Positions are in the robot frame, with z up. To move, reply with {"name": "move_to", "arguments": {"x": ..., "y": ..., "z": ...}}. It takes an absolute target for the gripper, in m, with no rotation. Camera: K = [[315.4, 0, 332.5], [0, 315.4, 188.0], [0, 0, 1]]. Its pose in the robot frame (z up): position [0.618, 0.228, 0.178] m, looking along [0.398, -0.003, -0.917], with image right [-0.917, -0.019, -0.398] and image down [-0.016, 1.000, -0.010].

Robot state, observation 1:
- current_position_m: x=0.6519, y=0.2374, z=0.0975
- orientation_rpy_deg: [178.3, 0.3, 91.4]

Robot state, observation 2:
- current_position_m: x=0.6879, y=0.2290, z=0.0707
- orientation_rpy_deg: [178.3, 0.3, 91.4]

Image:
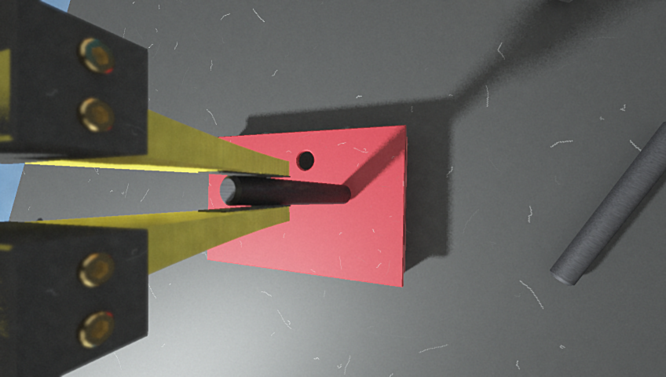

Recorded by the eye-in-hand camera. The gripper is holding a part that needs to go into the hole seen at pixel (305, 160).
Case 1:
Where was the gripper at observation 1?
x=0.6519, y=0.2374, z=0.0975
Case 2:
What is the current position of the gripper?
x=0.6879, y=0.2290, z=0.0707
